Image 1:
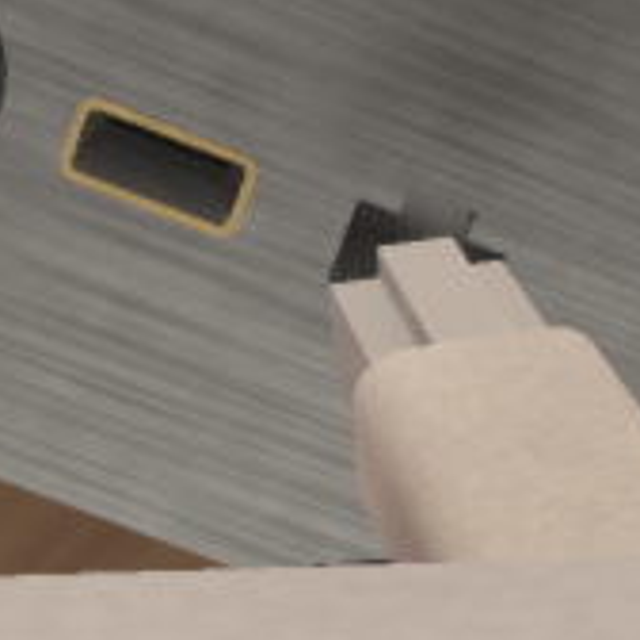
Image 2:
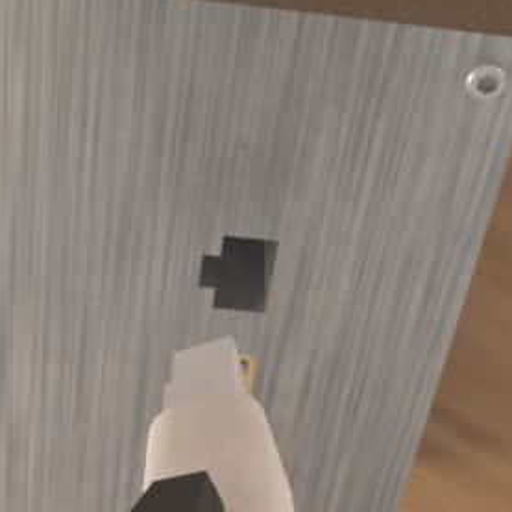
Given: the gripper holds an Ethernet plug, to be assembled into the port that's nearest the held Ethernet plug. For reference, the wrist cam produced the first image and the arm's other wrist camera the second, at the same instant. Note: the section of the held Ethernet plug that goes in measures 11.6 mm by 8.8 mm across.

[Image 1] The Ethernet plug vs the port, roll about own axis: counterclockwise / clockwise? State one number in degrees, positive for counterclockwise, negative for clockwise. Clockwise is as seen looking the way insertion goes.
24
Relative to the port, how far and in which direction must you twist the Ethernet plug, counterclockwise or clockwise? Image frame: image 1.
Twist it 24° clockwise.
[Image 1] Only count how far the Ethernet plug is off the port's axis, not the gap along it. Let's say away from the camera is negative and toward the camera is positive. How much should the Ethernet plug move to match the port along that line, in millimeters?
-2.9 mm
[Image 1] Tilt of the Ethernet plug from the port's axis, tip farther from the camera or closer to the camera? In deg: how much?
closer, 4 degrees
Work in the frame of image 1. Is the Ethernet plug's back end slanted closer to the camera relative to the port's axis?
no
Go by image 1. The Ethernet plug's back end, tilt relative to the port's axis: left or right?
right
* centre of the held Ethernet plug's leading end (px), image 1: (417, 316)
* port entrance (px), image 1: (416, 268)
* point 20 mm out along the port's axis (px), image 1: (399, 357)
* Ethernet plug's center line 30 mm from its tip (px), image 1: (550, 544)
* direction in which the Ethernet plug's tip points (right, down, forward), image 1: [-0.25, -0.38, 0.89]
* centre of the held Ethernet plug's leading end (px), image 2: (218, 389)
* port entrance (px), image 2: (245, 275)
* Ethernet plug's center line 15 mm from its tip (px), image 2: (221, 466)
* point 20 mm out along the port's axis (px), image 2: (245, 395)
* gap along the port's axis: 1.95 cm
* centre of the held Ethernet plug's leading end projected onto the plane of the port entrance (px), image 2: (222, 272)
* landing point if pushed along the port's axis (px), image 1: (431, 233)
